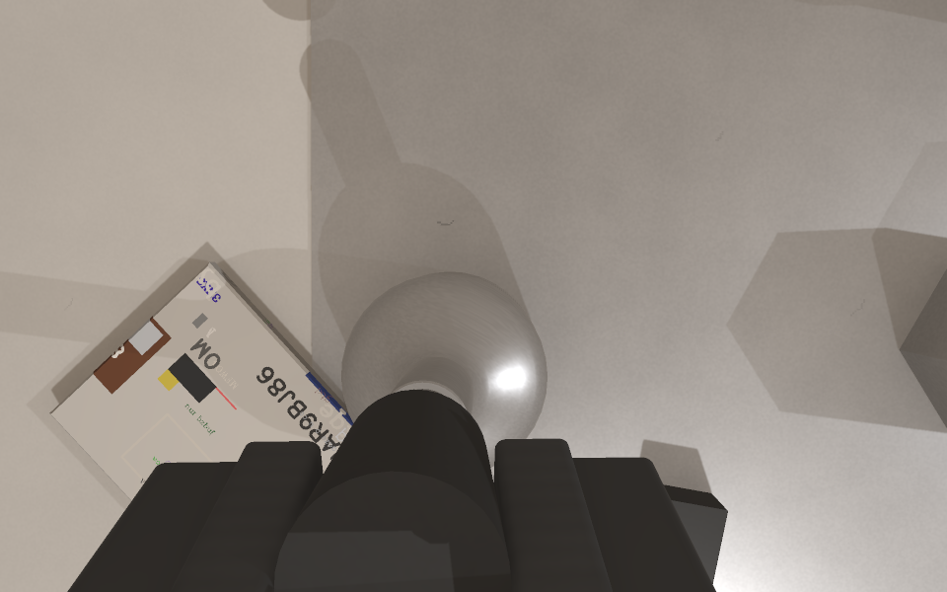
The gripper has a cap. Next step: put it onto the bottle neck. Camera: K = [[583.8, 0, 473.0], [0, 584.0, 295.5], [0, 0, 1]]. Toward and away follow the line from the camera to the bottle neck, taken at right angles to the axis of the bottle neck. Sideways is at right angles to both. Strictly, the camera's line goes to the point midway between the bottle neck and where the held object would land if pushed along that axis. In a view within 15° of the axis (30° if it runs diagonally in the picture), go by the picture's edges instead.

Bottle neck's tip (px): (423, 426)
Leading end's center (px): (415, 460)
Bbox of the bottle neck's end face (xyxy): [377, 381, 469, 471]
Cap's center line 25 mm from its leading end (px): (395, 577)
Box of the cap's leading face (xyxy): [343, 389, 486, 530]
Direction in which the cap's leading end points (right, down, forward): [-0.04, -0.06, 1.00]
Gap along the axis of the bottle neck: 13.6 mm
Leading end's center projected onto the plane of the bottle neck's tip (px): (428, 426)
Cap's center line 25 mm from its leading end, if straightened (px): (369, 578)
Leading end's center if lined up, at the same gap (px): (409, 460)
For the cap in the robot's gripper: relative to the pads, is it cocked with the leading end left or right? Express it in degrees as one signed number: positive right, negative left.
0
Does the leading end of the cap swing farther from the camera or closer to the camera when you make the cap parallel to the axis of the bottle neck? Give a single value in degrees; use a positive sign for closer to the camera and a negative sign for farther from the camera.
2
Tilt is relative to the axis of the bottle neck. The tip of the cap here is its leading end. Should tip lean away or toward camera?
toward
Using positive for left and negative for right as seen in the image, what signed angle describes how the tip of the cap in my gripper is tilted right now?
4°
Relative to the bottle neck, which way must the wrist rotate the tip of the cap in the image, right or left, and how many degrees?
Right, 4 degrees
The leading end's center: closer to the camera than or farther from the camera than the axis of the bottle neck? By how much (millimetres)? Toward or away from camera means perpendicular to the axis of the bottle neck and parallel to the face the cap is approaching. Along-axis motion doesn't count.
Closer, 0.3 mm
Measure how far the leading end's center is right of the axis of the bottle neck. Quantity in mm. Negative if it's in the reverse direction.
0.7
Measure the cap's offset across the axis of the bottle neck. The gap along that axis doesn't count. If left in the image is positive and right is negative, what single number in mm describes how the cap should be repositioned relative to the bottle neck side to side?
+0.7 mm
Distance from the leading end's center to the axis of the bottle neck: 0.7 mm
